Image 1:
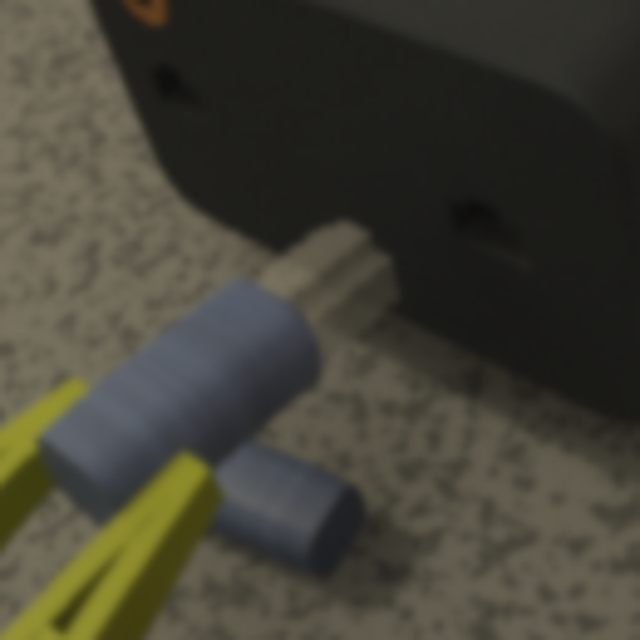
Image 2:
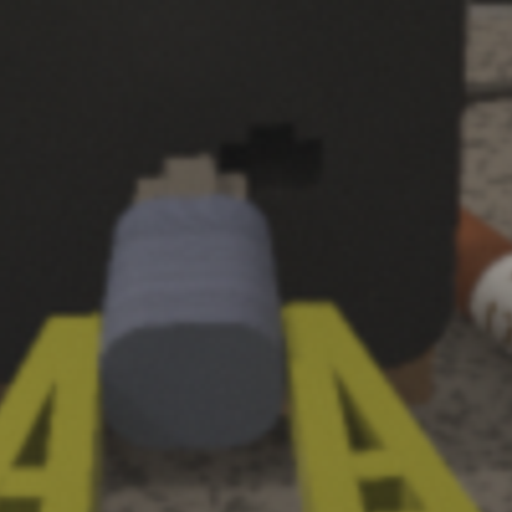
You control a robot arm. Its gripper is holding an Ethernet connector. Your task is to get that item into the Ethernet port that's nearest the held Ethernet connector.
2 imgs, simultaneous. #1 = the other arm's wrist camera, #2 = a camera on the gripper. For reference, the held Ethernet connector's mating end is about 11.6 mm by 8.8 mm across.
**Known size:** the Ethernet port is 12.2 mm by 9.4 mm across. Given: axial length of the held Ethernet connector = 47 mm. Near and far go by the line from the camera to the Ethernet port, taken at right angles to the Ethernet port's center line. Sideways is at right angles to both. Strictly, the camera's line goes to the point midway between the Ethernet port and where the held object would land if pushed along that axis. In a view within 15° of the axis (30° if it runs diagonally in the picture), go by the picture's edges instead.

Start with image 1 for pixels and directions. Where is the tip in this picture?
[363, 260]
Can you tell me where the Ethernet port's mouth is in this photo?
[488, 234]
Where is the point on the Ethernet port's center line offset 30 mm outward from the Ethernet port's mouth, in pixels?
[337, 398]
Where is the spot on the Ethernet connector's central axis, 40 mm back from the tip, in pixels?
[124, 453]
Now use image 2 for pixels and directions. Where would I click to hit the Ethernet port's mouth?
[271, 167]
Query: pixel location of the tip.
[192, 203]
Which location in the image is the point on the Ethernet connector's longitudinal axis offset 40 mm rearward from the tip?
[192, 352]
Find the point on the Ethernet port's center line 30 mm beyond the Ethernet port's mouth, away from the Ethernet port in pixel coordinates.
[294, 296]
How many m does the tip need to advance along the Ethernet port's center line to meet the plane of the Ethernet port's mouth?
0.0130 m
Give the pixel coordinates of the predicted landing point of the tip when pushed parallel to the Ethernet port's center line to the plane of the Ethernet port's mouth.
[189, 153]
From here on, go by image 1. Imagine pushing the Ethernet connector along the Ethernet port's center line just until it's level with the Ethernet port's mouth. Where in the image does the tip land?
[426, 196]
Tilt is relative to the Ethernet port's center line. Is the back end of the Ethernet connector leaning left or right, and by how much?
Left, 6°
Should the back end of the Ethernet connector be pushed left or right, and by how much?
Right, 6°
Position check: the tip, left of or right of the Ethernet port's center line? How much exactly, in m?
left, 0.0092 m
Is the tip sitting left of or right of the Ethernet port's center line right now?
left
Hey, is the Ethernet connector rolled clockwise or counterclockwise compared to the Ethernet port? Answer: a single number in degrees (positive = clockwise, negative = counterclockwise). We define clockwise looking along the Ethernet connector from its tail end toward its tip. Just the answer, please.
-1
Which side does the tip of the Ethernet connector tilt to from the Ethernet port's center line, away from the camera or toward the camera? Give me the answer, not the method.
away
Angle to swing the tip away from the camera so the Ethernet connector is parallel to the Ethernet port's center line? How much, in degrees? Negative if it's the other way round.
-6
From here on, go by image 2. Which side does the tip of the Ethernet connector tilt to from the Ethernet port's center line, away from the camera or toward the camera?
away
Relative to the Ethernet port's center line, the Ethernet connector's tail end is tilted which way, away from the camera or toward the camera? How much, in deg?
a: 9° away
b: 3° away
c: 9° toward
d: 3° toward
c
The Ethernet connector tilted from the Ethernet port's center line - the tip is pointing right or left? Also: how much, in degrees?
right, 1°
